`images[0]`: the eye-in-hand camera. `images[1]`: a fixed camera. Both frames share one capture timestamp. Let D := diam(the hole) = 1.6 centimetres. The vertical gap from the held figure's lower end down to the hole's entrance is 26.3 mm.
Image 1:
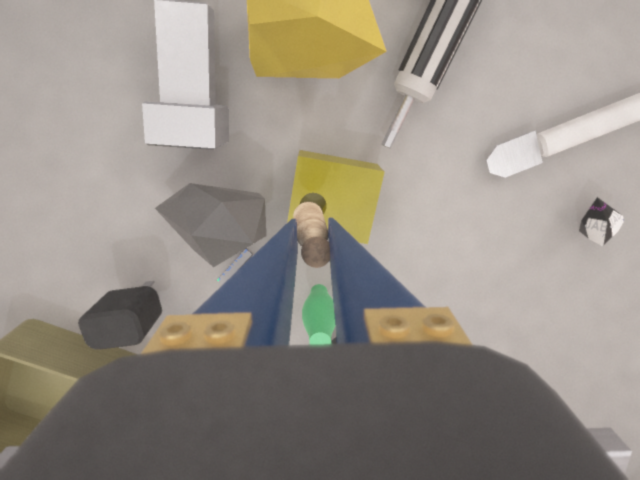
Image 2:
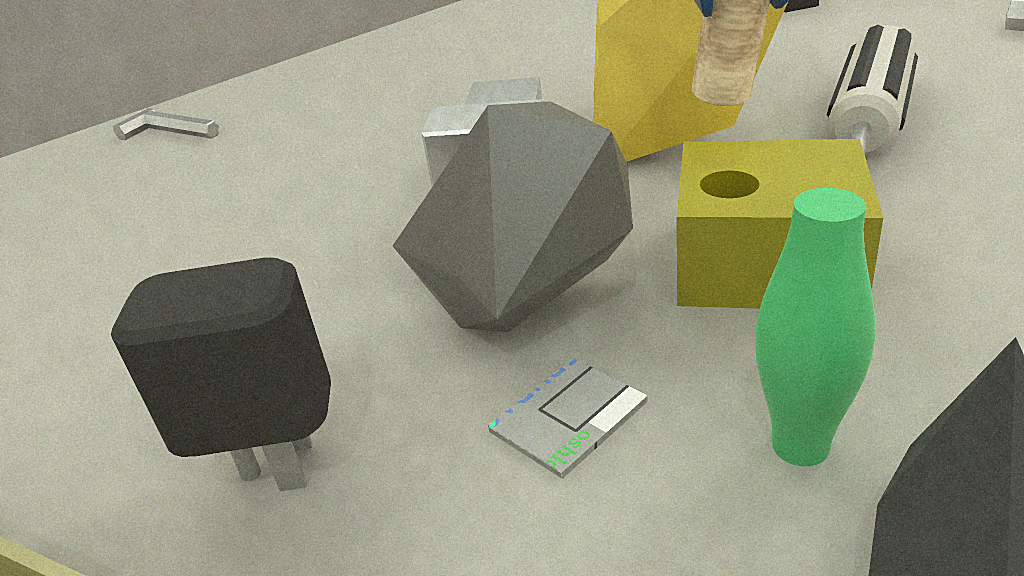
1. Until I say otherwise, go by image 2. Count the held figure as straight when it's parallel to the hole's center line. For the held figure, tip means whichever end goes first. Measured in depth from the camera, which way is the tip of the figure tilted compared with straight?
Away from the camera
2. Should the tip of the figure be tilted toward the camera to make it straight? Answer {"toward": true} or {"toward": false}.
{"toward": true}
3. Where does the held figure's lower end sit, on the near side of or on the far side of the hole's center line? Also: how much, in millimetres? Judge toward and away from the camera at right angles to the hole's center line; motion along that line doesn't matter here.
Far side, 1.3 mm
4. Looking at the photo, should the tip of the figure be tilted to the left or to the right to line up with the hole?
To the right.
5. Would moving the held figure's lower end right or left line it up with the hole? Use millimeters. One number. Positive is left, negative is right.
-2.9
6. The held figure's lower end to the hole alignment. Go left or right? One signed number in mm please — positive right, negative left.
2.9
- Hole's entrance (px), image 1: (313, 206)
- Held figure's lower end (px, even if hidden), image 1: (307, 215)
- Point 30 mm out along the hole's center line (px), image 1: (312, 220)
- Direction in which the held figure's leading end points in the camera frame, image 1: [-0.12, -0.44, 0.89]
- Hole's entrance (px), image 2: (729, 184)
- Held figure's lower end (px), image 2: (721, 92)
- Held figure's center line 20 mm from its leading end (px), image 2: (734, 18)
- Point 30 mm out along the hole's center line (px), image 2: (733, 80)
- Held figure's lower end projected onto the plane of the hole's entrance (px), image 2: (718, 181)
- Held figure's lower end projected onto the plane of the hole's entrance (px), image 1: (308, 203)
